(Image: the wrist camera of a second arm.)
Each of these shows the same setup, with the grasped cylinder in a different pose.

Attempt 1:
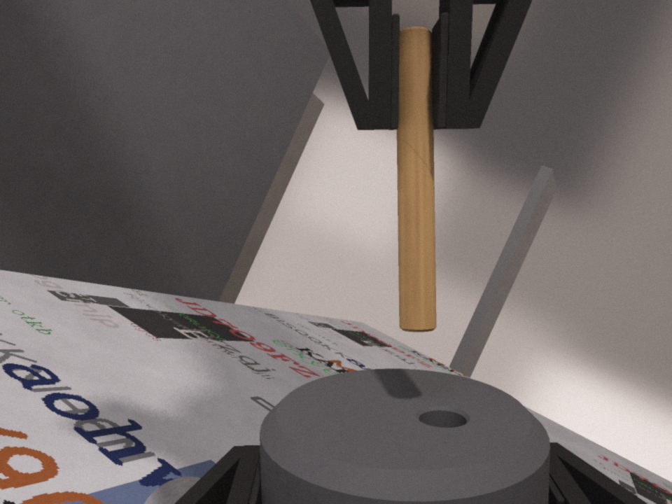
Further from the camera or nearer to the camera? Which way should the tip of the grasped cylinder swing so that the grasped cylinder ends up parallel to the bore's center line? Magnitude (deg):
7° further
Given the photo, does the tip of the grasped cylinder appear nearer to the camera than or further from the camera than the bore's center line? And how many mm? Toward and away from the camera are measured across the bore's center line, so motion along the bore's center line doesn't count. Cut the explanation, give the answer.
2 mm further
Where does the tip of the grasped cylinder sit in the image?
(417, 329)
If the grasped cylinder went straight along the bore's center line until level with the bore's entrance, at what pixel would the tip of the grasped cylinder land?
(417, 409)
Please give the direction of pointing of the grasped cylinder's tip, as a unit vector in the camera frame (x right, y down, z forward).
[0.01, 1.00, 0.00]

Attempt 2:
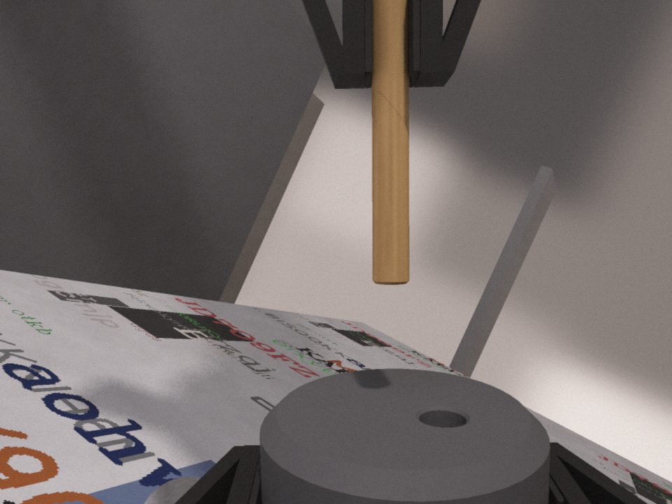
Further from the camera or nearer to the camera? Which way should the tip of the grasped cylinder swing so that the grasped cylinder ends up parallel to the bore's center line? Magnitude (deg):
5° further
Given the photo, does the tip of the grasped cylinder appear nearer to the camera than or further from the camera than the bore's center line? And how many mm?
2 mm further
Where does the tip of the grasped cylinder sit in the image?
(390, 283)
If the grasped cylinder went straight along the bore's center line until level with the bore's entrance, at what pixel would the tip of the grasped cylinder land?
(390, 407)
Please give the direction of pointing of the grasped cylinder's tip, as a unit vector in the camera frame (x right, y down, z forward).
[0.01, 1.00, 0.03]

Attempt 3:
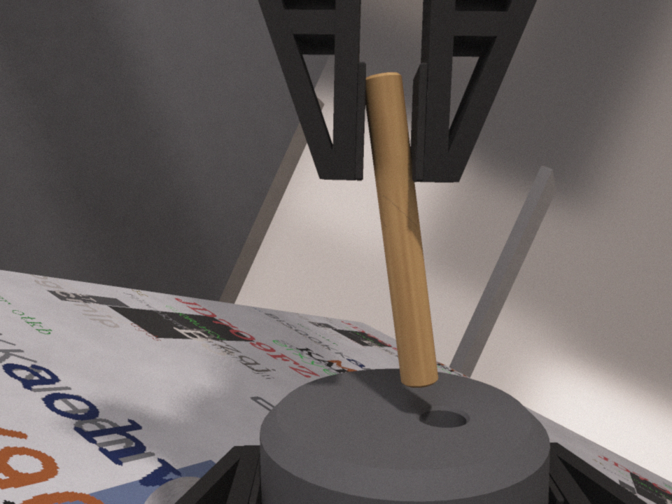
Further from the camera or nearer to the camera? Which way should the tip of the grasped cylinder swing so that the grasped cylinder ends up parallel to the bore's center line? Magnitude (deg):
1° nearer
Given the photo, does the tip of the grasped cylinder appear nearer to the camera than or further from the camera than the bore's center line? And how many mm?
1 mm further
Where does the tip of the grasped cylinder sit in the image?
(420, 382)
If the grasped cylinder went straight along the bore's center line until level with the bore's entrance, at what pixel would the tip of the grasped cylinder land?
(419, 413)
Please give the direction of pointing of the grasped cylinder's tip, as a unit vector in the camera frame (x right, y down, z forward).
[0.14, 0.98, 0.12]

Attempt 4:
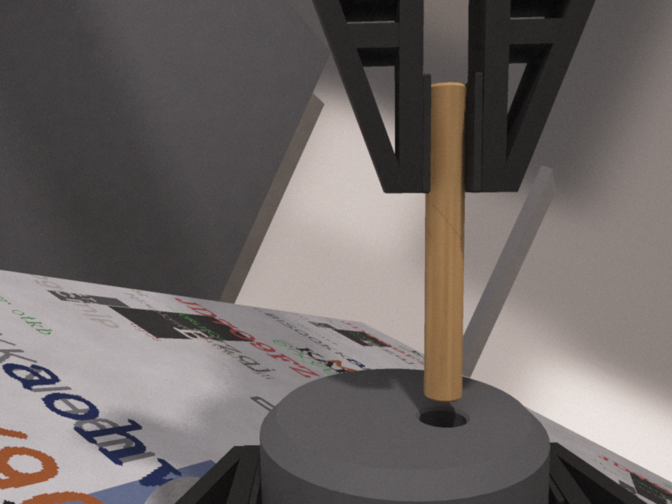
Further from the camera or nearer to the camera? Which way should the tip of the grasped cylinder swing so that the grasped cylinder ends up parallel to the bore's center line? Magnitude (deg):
0°
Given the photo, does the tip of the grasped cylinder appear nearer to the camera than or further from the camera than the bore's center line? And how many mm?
0 mm
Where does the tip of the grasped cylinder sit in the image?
(442, 396)
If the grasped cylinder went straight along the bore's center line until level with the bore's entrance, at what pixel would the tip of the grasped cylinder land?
(442, 416)
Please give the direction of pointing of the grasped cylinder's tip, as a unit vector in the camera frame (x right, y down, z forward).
[0.01, 0.99, 0.12]

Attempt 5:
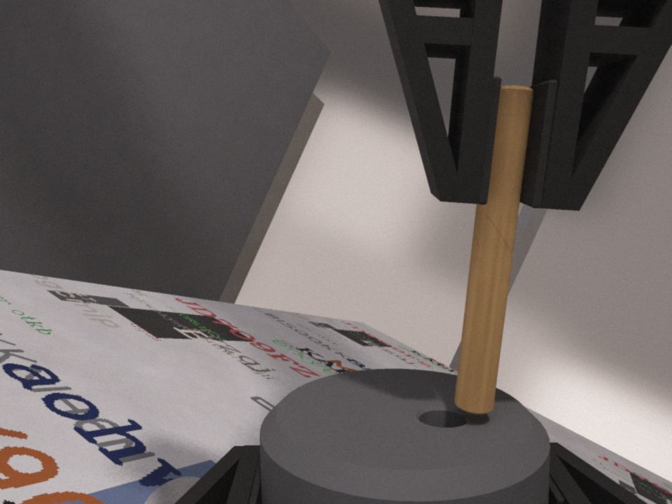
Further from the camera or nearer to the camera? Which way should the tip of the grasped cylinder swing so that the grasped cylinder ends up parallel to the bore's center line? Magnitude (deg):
4° nearer
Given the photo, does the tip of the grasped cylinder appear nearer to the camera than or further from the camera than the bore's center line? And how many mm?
1 mm nearer
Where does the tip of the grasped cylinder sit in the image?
(473, 406)
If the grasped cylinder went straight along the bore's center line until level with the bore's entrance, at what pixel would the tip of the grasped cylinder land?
(473, 420)
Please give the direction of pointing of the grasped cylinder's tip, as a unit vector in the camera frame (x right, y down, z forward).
[-0.06, 0.98, 0.20]

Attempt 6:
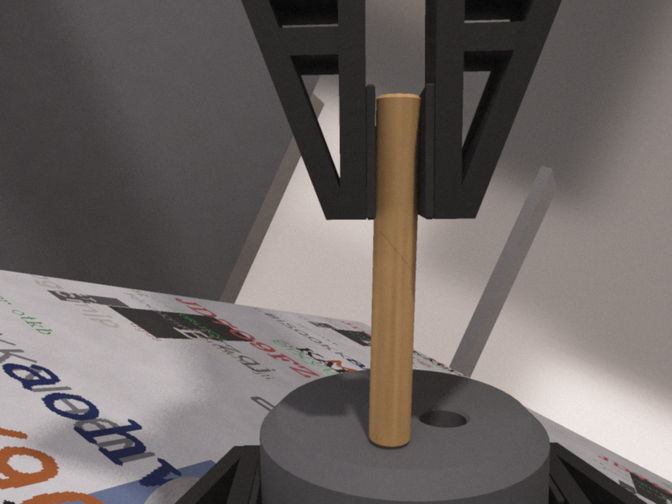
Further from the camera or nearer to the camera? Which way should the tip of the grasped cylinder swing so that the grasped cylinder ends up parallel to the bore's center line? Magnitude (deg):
2° nearer
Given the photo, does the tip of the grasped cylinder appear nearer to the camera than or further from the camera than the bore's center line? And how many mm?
9 mm nearer
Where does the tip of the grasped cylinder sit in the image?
(389, 439)
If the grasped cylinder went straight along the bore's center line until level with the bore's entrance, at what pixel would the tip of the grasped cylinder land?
(389, 441)
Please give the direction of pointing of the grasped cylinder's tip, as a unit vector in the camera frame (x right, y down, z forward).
[-0.01, 0.99, 0.15]

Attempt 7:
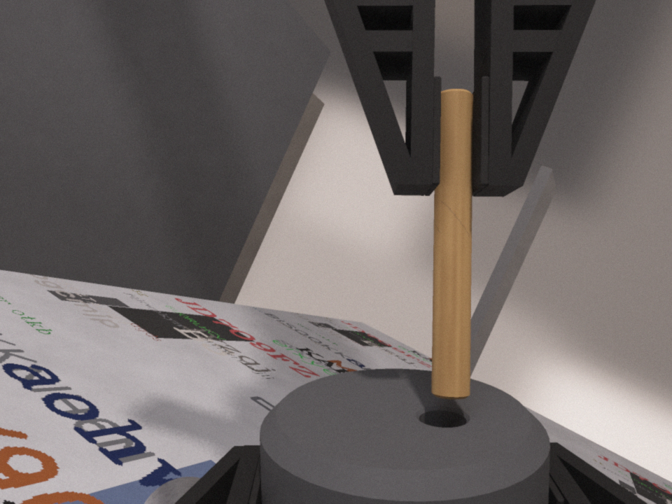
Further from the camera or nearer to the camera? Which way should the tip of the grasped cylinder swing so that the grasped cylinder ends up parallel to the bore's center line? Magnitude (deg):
9° further
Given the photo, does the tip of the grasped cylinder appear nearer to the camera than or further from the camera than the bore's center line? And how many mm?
1 mm nearer
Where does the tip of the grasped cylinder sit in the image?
(450, 396)
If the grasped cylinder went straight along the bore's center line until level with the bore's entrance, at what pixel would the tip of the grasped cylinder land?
(450, 418)
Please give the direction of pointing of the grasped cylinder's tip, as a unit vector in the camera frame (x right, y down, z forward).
[-0.02, 1.00, -0.04]
